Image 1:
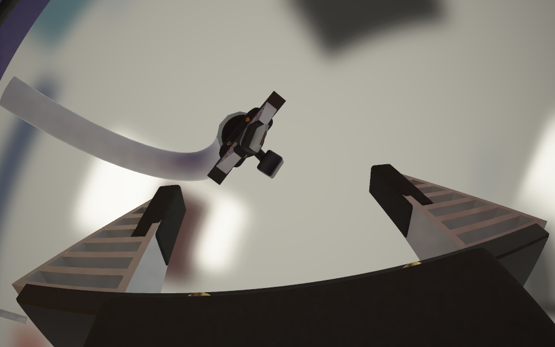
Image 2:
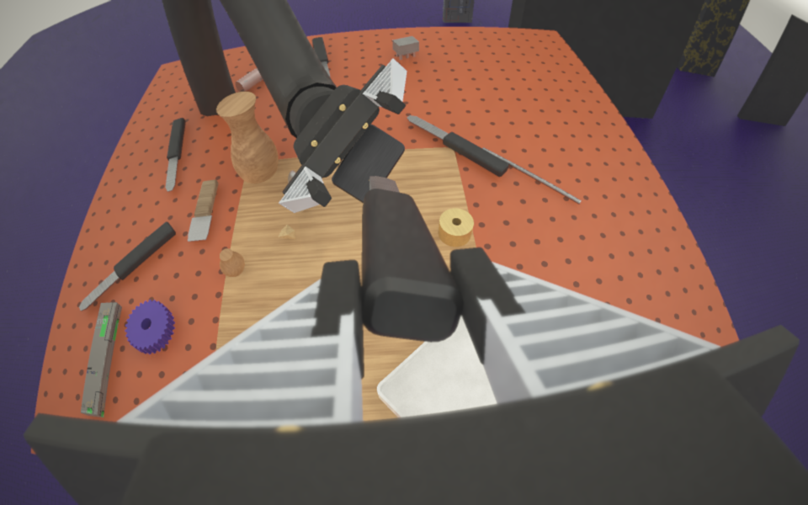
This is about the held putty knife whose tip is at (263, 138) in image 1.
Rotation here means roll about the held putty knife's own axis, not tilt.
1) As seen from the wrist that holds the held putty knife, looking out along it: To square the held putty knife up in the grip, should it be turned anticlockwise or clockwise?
Anticlockwise
